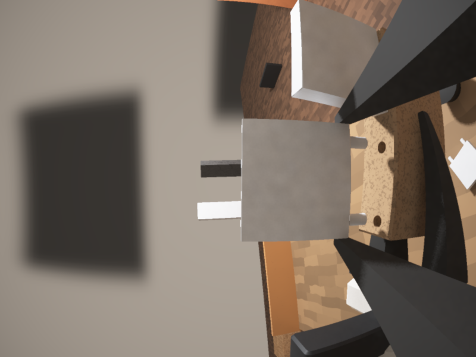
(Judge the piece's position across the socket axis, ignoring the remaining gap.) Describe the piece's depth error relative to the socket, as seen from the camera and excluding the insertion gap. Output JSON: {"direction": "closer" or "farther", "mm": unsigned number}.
{"direction": "farther", "mm": 2.7}
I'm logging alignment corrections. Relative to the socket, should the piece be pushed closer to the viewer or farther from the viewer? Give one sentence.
It should be pushed closer to the viewer.
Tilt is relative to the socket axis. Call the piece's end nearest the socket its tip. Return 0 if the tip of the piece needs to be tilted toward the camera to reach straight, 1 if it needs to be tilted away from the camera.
1
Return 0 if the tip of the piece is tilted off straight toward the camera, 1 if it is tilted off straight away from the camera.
0
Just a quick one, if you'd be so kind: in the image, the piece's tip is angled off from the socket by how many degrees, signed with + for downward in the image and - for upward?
-4°
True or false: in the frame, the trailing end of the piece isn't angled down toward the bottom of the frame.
False
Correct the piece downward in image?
Yes
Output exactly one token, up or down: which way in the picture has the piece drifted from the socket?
up
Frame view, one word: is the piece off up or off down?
up
